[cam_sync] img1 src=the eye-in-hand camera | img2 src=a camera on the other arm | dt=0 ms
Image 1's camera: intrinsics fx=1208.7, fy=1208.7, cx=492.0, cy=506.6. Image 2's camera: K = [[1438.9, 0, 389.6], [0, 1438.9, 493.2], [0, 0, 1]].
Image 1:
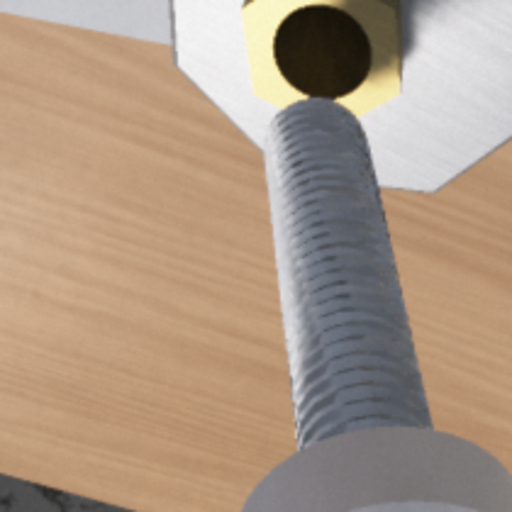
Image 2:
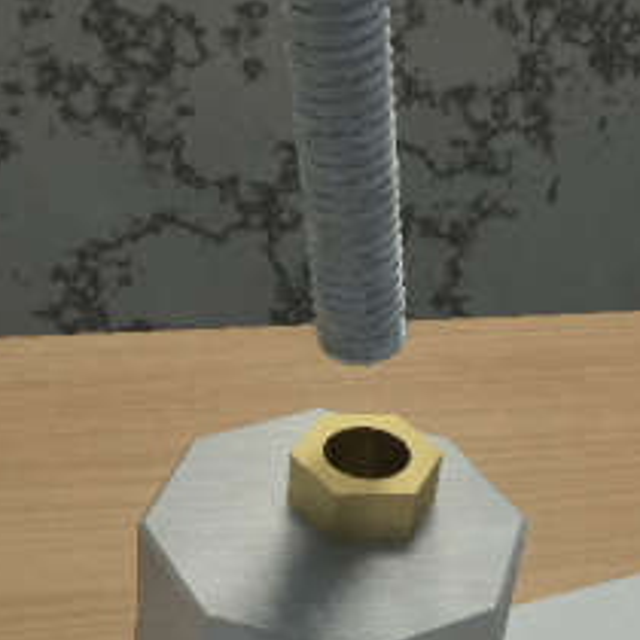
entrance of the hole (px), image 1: (322, 53)
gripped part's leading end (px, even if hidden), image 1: (316, 143)
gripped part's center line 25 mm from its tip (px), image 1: (330, 231)
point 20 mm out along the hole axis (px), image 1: (309, 112)
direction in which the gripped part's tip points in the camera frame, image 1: [-0.18, -0.70, 0.69]
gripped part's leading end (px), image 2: (361, 340)
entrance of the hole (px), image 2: (367, 452)
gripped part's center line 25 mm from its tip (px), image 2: (352, 219)
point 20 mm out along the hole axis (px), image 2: (377, 361)
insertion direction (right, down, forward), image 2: [-0.10, 0.78, 0.61]
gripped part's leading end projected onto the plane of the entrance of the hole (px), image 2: (350, 443)
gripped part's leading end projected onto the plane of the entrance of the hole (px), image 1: (329, 75)
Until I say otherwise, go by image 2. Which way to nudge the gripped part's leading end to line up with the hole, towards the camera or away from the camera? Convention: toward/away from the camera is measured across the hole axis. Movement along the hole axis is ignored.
towards
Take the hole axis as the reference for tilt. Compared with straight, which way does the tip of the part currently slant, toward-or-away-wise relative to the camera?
Away from the camera
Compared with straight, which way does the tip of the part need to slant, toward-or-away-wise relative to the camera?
Toward the camera
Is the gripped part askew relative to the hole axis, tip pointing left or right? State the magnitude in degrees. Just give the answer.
8.0° right
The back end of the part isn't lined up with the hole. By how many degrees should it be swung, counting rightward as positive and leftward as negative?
+8.0°
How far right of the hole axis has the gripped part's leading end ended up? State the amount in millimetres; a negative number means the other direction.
-3.1
